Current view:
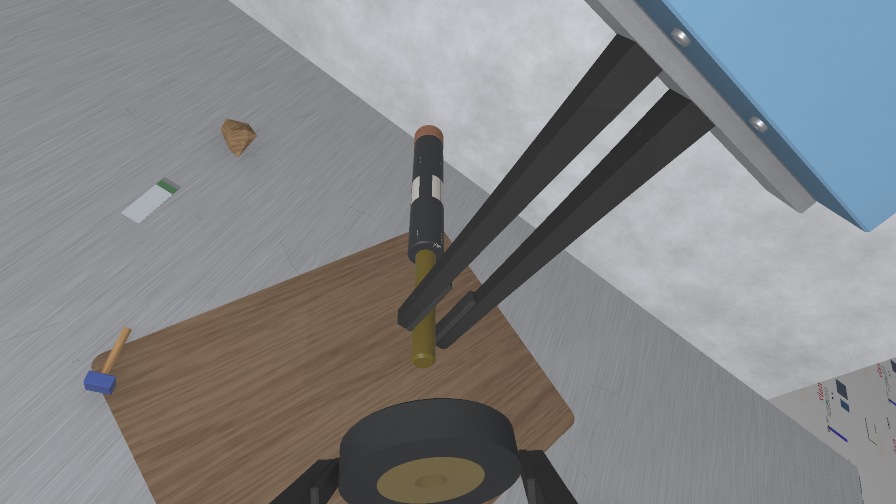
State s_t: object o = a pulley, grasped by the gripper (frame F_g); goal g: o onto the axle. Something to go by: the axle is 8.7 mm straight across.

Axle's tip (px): (423, 363)
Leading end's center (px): (427, 442)
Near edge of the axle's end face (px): (423, 357)
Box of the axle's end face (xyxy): [413, 357, 432, 368]
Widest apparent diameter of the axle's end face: 19 px
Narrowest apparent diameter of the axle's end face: 10 px
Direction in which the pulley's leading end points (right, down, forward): [-0.11, -0.69, 0.72]
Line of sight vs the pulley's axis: 64.0 degrees

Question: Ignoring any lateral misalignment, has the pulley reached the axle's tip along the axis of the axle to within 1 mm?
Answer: No
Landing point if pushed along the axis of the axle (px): (429, 357)
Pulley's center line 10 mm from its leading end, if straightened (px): (427, 476)

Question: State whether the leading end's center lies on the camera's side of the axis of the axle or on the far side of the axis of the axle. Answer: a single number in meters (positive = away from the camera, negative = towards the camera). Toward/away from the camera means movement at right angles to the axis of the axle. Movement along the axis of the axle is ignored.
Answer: -0.003

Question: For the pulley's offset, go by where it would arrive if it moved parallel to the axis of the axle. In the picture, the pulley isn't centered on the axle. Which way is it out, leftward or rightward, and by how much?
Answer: Rightward, 2 mm

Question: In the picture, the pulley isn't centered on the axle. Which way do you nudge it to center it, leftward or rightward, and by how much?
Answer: Leftward, 2 mm

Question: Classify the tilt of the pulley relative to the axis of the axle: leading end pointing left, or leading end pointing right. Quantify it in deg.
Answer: Left, 5.7 degrees

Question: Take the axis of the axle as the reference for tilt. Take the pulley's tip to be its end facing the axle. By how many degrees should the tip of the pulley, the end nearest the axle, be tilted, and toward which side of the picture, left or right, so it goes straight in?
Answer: 5.7° to the right
